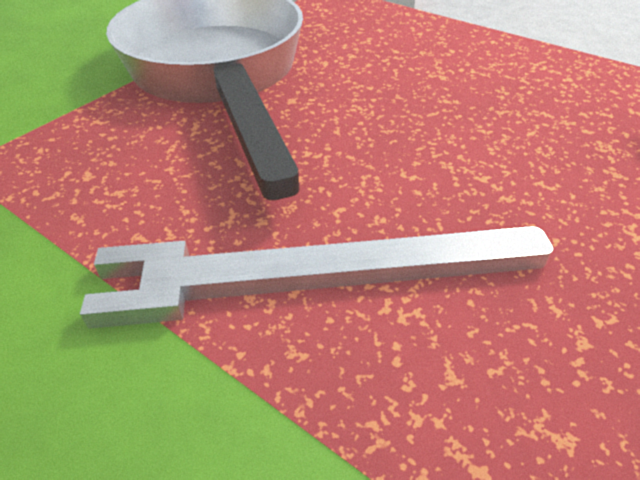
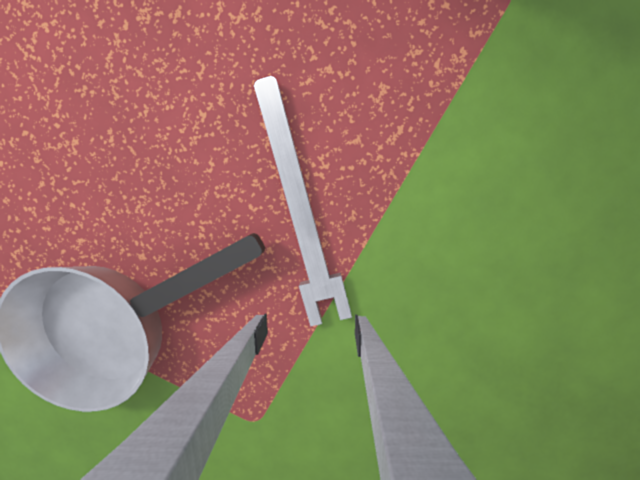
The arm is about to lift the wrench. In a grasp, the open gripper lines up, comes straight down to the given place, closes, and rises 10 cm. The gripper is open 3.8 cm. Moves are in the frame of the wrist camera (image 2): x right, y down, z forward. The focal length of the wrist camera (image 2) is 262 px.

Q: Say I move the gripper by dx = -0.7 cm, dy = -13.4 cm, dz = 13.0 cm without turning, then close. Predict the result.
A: A finger hits the wrench on the way in.
